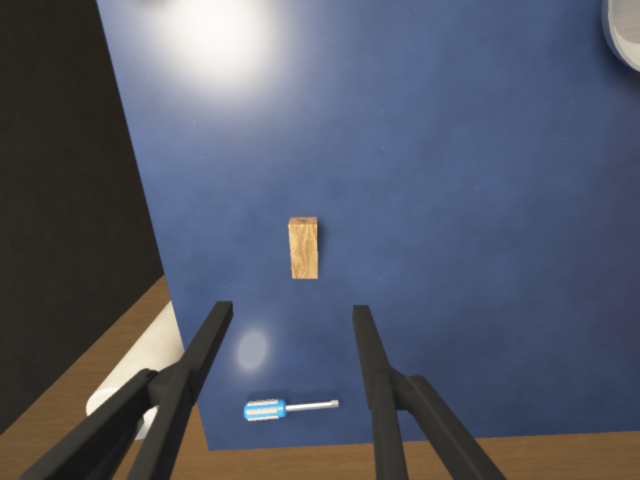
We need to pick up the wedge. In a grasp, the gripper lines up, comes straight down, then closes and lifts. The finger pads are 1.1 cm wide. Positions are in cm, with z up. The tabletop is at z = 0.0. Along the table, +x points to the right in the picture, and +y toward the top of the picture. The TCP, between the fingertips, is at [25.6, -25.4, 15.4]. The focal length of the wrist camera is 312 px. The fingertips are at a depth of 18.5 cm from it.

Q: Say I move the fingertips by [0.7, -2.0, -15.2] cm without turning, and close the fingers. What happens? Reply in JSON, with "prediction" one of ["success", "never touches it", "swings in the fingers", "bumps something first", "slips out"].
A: {"prediction": "success"}

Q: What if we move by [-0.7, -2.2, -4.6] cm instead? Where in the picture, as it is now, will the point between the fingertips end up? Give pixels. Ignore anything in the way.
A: [289, 301]

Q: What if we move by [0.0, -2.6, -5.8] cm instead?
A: [299, 298]

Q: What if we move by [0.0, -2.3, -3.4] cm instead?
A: [297, 311]

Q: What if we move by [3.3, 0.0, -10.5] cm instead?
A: [337, 245]
